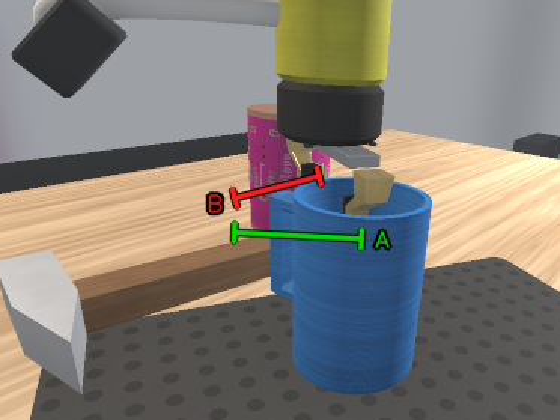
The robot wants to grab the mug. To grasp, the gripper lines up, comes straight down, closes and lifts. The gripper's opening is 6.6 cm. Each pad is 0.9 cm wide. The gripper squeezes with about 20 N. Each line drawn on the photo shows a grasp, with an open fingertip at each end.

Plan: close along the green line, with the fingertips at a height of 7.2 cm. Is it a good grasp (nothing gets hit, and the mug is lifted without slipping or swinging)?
Yes
